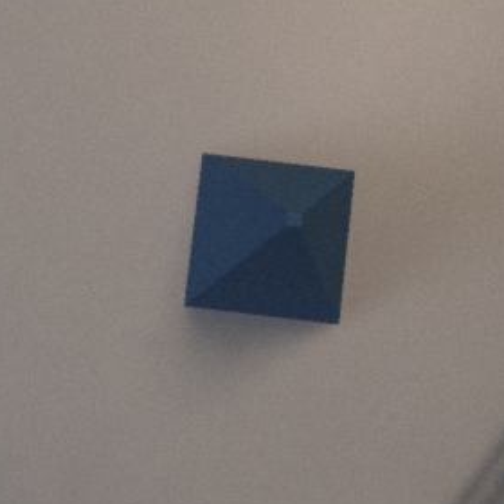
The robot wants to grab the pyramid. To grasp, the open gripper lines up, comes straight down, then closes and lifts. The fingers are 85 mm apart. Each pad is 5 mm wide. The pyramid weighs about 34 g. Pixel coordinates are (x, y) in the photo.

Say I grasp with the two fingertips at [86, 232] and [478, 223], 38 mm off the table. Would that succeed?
Yes.
